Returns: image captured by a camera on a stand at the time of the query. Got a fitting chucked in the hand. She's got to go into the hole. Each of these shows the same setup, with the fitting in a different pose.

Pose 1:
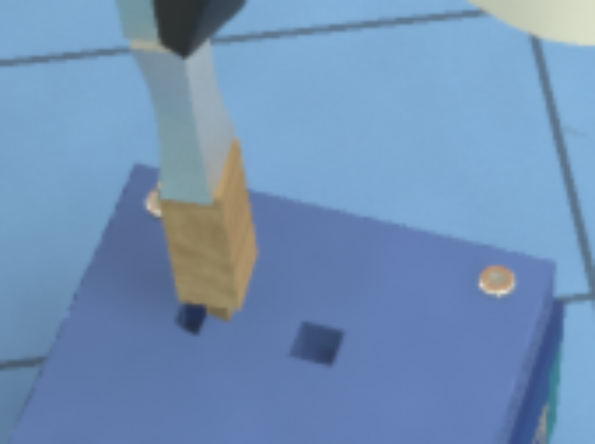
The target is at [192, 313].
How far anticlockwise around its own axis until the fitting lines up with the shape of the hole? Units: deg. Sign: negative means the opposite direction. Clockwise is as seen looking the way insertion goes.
-4
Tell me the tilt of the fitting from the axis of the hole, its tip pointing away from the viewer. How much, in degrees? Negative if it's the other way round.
1
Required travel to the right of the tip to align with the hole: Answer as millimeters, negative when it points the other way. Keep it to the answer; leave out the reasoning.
-3
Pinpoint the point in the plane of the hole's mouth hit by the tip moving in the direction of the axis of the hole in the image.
[224, 322]

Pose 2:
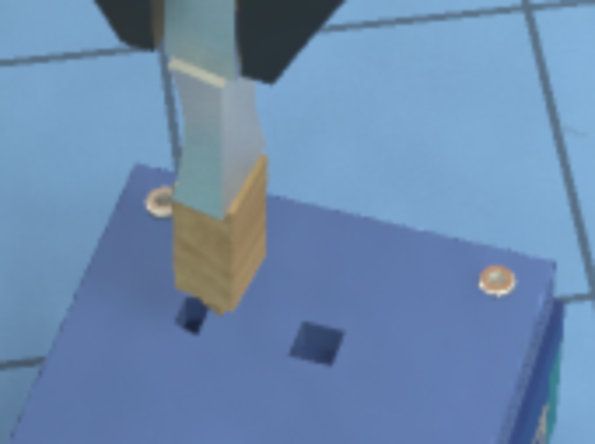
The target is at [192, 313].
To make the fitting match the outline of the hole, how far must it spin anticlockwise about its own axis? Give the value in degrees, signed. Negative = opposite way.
8
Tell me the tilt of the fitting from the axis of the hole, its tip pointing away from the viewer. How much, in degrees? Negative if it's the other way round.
8
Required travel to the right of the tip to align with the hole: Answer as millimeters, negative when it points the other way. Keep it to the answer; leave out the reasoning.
-3
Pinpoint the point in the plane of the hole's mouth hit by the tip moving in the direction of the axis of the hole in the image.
[224, 347]

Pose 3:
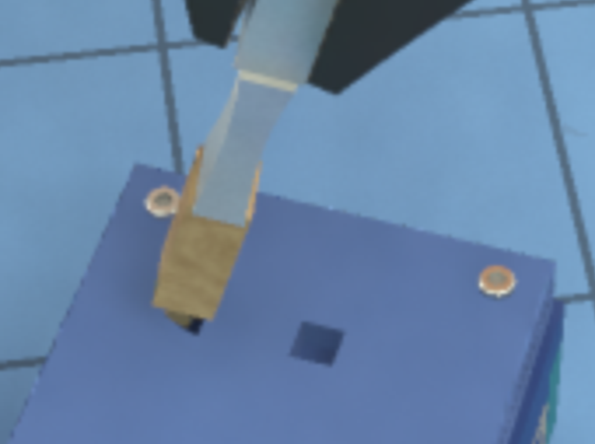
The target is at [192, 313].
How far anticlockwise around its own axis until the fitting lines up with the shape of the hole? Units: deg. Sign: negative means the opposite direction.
-10
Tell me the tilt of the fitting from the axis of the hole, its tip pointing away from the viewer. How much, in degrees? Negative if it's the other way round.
6
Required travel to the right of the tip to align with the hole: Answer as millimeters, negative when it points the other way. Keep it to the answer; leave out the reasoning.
1
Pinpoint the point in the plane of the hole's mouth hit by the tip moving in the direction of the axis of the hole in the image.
[179, 309]

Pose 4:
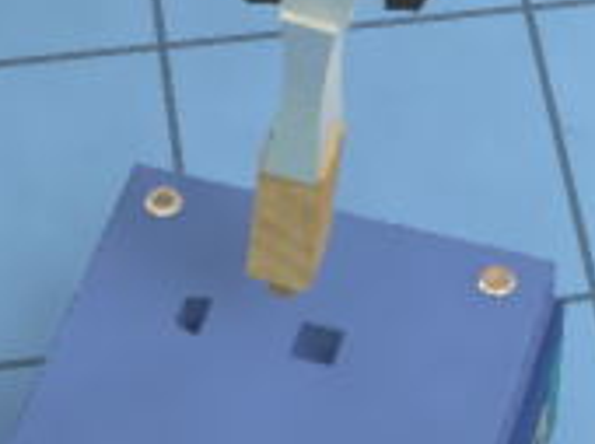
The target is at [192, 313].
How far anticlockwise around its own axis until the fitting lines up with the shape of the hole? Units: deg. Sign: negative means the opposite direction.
-1
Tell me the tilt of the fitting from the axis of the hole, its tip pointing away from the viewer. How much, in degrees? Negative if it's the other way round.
3
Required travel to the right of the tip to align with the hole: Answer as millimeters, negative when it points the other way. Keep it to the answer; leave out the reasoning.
-10
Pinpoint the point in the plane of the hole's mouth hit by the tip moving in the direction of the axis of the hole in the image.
[286, 336]

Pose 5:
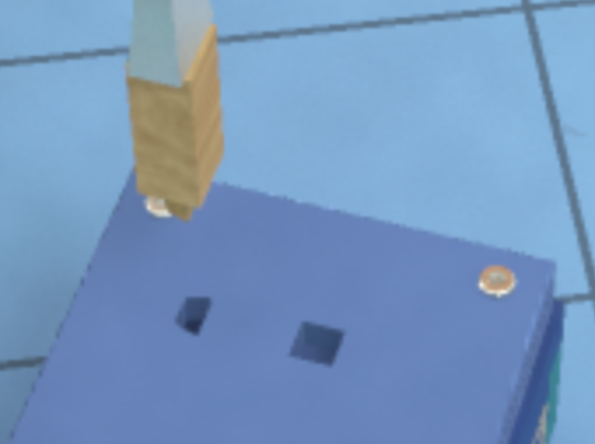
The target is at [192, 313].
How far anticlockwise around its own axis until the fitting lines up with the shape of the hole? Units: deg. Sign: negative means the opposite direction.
0
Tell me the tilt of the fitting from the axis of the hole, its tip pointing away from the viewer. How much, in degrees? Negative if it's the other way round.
0
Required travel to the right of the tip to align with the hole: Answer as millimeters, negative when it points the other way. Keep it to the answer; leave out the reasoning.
0
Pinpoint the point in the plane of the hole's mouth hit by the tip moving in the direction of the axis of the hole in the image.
[192, 313]

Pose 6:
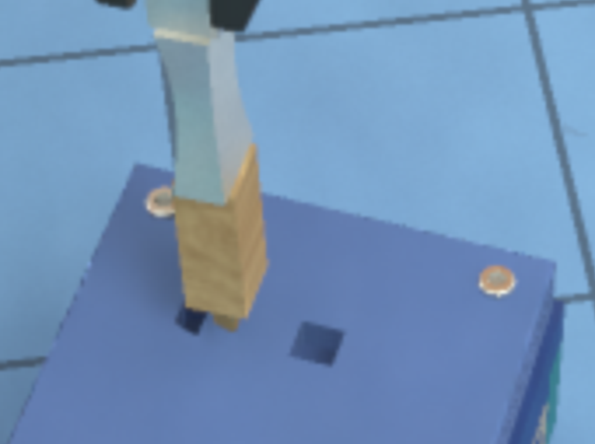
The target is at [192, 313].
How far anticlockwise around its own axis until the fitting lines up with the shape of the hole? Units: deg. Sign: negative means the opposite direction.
-1
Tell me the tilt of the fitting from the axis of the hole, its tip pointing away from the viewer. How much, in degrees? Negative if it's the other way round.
-2
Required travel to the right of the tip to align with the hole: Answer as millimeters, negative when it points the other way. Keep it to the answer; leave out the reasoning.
-4
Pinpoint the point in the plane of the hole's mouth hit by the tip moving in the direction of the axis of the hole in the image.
[230, 318]

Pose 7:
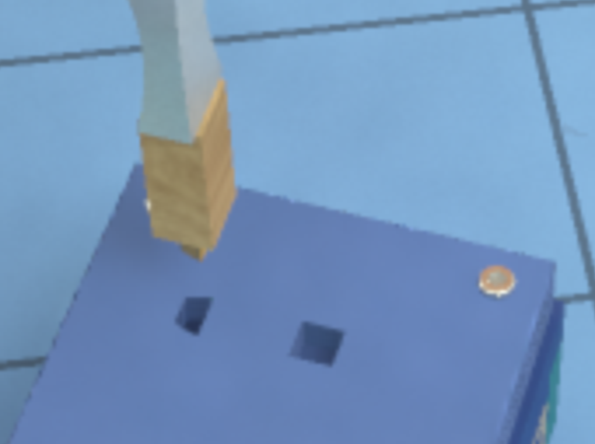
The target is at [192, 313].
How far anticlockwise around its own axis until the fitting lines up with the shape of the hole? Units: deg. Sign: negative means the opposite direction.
0
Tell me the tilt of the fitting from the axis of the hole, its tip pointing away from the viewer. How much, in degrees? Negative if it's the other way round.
3
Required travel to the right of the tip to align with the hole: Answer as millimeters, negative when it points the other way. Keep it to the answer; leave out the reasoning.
-1
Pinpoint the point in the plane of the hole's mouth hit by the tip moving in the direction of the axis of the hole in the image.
[201, 291]

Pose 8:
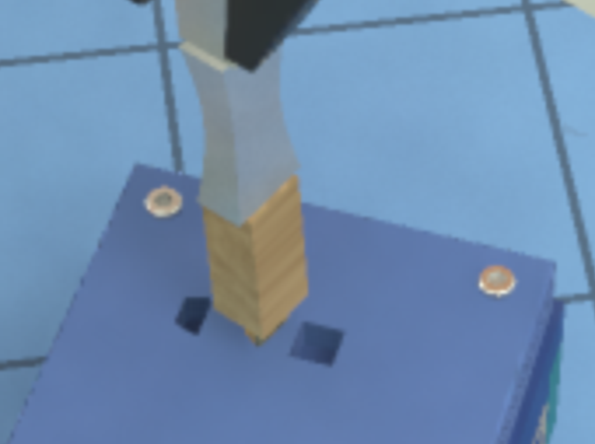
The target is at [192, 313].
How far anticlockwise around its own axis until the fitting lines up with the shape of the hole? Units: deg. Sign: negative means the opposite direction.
21
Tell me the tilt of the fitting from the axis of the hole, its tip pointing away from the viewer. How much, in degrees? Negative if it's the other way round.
-1
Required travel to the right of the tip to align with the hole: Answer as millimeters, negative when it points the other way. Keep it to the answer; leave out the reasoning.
-8
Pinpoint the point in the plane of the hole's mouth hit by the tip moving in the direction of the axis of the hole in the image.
[264, 328]
